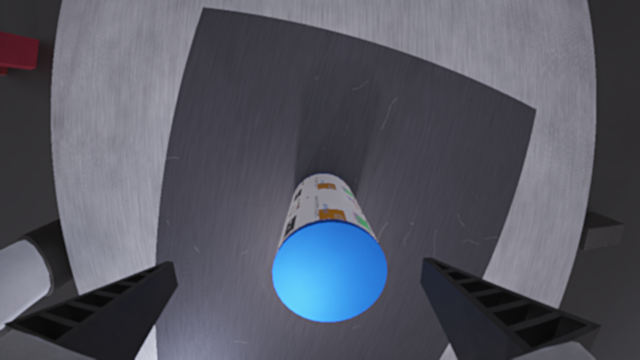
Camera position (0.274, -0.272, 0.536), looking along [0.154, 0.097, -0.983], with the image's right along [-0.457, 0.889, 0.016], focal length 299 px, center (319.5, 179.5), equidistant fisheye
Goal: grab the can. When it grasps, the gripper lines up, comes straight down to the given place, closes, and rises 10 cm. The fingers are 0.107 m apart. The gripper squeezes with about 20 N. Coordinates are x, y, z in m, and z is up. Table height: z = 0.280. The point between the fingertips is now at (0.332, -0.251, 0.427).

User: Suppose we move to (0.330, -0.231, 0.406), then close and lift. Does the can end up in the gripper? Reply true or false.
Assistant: true

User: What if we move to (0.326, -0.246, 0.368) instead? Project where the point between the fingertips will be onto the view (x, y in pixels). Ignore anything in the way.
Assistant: (313, 225)

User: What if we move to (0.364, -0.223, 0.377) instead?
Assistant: (319, 296)

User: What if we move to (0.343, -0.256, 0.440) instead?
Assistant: (270, 310)

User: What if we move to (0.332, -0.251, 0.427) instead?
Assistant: (294, 277)

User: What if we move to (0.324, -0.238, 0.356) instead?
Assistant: (326, 222)

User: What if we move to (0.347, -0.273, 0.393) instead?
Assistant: (249, 251)

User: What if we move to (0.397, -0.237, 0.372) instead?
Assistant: (277, 321)

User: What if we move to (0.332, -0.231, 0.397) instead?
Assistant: (333, 265)
